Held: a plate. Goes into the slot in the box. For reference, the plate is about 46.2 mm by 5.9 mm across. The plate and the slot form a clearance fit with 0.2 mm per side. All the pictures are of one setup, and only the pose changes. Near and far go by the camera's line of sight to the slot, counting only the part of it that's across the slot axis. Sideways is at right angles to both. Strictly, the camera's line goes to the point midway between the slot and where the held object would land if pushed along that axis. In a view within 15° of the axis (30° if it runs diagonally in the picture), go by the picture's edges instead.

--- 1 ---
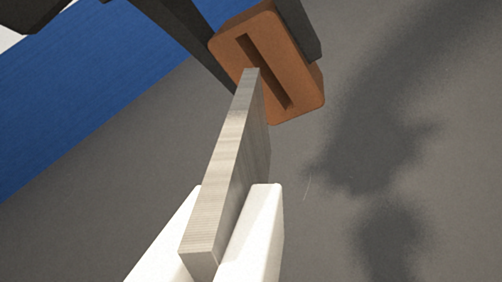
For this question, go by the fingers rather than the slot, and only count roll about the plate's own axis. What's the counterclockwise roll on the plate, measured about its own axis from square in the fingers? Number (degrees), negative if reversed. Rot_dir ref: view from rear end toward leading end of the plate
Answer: 0

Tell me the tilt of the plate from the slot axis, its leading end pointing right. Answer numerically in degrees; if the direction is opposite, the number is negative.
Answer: -2
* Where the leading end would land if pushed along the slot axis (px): (266, 88)

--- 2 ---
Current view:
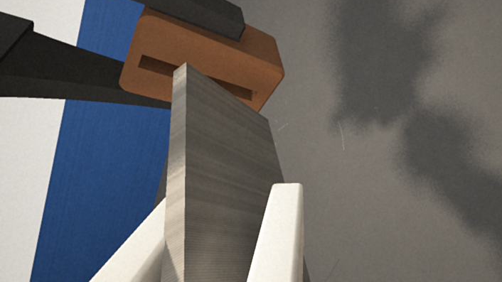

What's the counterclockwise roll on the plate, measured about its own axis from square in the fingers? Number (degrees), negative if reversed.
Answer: +29

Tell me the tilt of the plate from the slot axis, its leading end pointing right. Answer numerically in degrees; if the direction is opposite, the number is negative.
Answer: -4

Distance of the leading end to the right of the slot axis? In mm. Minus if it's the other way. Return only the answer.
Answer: +9.2
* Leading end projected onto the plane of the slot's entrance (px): (227, 83)

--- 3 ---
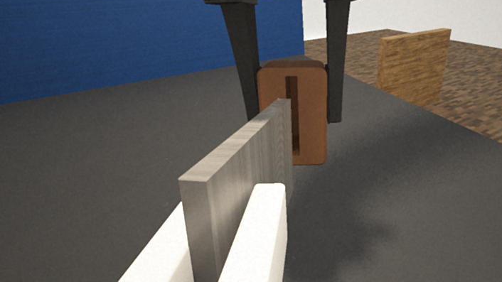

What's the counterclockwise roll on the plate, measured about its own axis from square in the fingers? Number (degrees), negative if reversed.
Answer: 0

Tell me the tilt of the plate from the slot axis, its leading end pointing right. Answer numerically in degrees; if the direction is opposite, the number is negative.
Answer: +9

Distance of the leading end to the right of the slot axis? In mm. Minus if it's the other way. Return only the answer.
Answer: -0.5
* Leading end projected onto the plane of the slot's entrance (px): (289, 127)

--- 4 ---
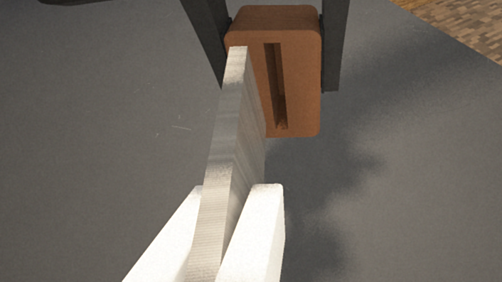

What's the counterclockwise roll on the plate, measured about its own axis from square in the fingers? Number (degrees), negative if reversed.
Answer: -1

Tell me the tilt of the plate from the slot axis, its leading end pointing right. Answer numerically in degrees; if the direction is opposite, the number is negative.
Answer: -6

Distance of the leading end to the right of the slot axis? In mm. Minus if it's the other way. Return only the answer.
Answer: -10.8
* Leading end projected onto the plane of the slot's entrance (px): (252, 84)

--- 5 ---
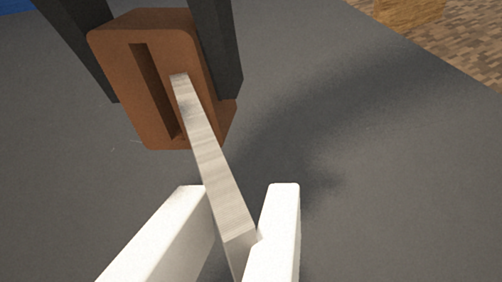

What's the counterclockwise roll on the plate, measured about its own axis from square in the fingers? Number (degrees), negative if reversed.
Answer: -3

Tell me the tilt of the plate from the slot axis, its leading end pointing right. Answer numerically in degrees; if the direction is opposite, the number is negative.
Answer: -23

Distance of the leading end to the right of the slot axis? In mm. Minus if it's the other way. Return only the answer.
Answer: +14.9
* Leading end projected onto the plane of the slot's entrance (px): (193, 119)
